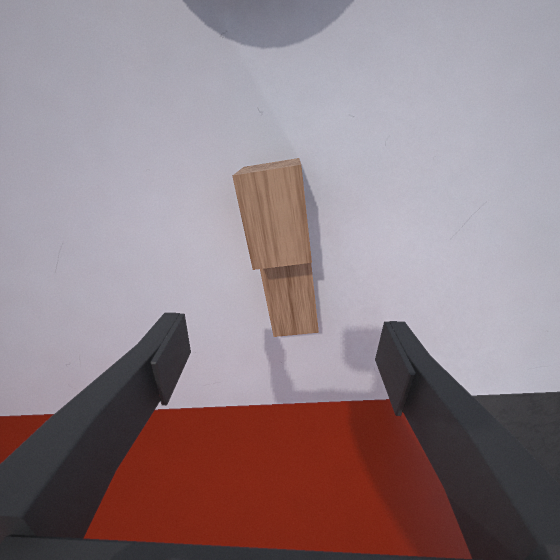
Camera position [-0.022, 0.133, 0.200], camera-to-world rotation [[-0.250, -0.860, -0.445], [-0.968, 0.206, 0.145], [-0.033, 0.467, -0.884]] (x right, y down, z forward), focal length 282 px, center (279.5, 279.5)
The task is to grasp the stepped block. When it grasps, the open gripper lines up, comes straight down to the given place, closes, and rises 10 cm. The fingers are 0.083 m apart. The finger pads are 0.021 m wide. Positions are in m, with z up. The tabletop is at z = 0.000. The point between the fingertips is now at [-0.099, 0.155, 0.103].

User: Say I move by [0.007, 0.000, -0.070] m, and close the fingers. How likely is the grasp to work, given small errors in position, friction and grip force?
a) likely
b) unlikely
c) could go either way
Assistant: a

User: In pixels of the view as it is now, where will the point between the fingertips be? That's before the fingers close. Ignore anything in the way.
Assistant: [283, 258]

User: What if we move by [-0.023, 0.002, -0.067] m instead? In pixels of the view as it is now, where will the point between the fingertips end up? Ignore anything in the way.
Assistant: [291, 300]

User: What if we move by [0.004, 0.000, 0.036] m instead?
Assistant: [277, 400]

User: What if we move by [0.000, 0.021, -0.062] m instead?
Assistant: [253, 280]

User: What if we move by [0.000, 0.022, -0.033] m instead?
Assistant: [245, 305]
